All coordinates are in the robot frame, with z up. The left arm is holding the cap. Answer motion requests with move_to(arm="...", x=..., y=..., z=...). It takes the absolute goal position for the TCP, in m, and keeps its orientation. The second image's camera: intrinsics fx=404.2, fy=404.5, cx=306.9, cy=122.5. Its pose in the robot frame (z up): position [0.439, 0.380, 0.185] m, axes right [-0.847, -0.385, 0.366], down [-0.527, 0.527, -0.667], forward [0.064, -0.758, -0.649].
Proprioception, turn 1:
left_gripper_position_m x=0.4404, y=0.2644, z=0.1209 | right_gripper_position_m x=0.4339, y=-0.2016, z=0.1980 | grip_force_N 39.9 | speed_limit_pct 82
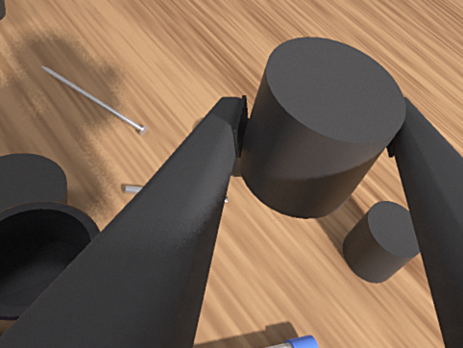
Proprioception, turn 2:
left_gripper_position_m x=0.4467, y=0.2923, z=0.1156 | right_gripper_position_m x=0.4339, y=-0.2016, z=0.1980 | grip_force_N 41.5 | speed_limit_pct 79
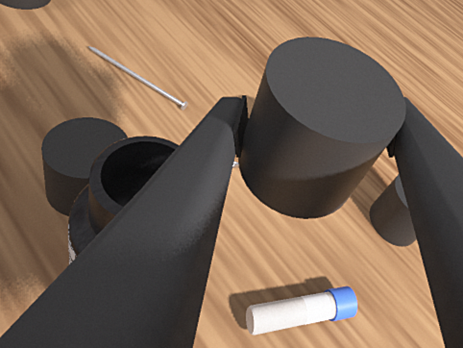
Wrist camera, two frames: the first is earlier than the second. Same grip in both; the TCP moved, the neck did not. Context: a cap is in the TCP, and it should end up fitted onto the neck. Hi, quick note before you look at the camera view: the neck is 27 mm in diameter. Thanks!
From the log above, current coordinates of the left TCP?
x=0.4467, y=0.2923, z=0.1156
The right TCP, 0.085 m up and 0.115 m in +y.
move_to(arm="right", x=0.4339, y=-0.0866, z=0.2830)
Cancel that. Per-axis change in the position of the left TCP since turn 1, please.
x=0.0063, y=0.0279, z=-0.0053
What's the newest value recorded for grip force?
41.5 N
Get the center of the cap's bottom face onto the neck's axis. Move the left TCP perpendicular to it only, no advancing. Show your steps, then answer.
Now at x=0.4467, y=0.2923, z=0.1156
Move by x=0.0311, y=0.0218, z=0.0000
x: 0.4467 + 0.0311 = 0.4778
y: 0.2923 + 0.0218 = 0.3141
z: 0.1156 + 0.0000 = 0.1156
Final answer: move_to(arm="left", x=0.4778, y=0.3141, z=0.1156)
